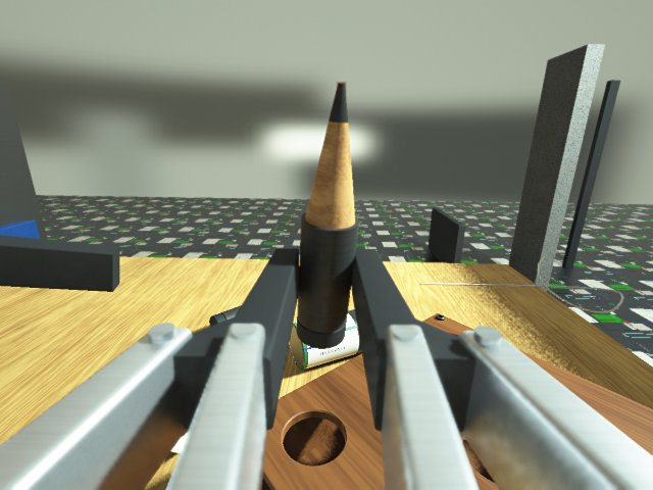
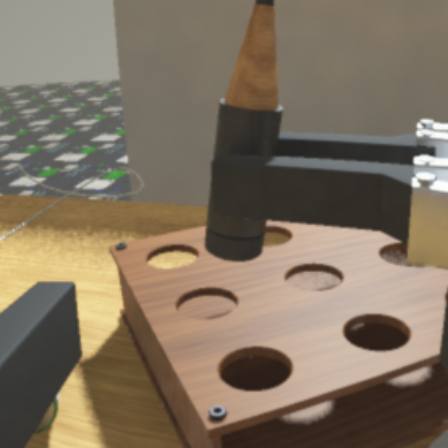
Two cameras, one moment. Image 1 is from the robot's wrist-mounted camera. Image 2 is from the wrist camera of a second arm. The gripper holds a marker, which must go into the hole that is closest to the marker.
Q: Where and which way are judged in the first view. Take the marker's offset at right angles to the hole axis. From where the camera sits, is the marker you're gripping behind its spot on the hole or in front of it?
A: Behind
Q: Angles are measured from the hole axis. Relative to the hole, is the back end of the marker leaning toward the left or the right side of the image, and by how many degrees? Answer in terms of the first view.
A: Toward the right side, 3 degrees
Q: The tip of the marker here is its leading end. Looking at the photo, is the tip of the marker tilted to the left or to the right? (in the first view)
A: To the left.
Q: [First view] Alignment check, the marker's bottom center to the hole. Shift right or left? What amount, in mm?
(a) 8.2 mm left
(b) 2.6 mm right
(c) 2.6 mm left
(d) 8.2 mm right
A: c
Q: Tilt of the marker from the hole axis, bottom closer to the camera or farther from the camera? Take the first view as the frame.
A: Farther
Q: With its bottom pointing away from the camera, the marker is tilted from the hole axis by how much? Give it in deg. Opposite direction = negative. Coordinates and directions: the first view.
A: 9
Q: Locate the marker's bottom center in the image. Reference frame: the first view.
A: [320, 333]
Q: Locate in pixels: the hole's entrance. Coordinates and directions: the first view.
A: [314, 435]
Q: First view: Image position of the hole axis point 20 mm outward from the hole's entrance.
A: [313, 395]
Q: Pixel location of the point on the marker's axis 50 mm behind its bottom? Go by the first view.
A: [330, 212]
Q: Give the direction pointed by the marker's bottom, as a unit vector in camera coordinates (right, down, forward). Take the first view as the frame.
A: [-0.07, 0.90, 0.44]
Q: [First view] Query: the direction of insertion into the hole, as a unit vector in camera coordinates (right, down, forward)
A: [-0.01, 0.95, 0.30]
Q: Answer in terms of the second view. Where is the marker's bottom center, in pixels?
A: [233, 250]
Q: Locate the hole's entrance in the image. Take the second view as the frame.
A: [255, 367]
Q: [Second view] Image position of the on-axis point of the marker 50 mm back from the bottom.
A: [252, 96]
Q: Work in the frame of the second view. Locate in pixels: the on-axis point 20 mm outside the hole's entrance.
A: [253, 319]
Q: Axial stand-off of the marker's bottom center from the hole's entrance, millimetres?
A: 43.8 mm
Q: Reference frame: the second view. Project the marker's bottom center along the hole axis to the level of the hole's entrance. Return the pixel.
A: [239, 361]
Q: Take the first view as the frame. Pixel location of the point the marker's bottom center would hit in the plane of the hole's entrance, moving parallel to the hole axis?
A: [320, 422]
